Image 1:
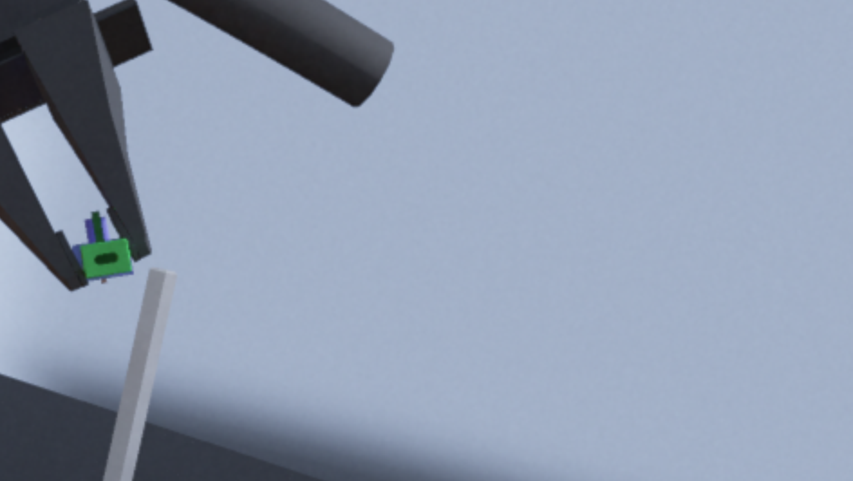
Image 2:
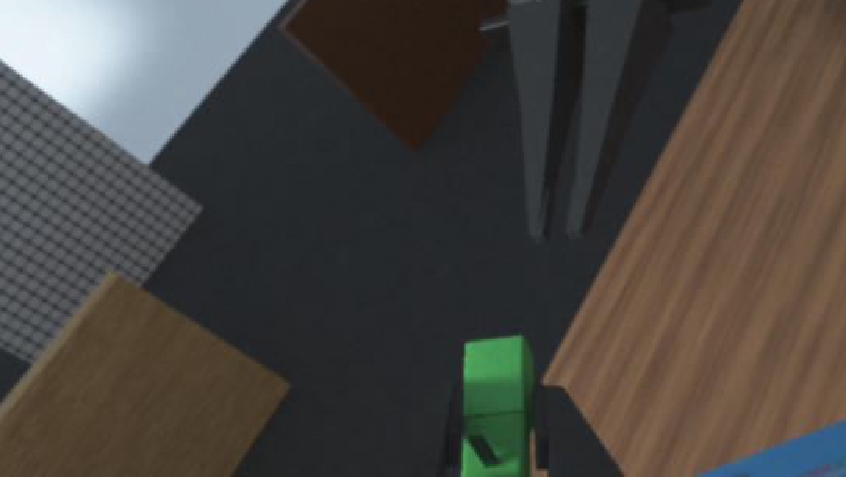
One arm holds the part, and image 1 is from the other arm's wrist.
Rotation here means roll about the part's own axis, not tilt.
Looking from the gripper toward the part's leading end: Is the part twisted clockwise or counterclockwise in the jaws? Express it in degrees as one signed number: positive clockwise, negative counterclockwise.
-16.4
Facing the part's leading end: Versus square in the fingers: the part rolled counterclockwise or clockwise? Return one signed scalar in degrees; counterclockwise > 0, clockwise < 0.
-16.4
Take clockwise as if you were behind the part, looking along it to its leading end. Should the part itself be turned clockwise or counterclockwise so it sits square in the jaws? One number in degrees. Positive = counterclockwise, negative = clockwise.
-16.4
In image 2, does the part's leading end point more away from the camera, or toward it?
Away
